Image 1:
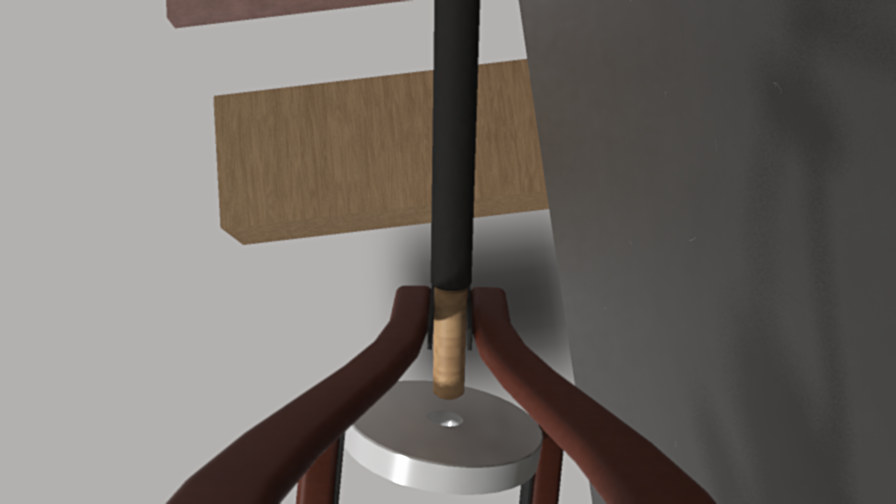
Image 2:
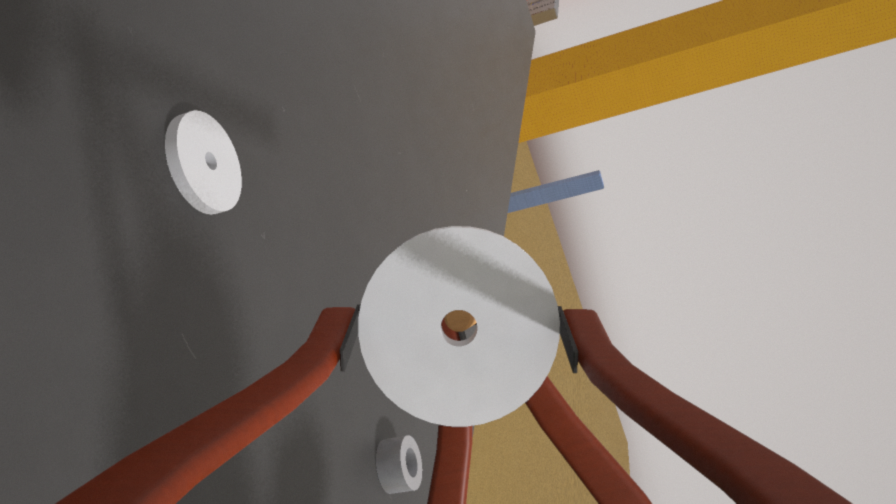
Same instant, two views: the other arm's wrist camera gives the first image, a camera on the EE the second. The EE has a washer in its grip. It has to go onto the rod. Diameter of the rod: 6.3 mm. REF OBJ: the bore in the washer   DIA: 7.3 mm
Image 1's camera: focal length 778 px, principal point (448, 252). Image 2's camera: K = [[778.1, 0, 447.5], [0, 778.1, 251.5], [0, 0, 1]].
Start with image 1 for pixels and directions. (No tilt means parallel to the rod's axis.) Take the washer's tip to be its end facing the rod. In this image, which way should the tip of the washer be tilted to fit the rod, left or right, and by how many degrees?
Left, 7 degrees
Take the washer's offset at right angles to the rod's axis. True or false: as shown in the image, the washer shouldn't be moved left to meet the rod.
True
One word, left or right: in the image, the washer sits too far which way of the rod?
left
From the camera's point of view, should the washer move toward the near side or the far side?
Toward the far side.
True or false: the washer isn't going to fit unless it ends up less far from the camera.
False
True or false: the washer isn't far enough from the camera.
True
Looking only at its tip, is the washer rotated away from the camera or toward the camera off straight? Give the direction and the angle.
Away from the camera, 7°
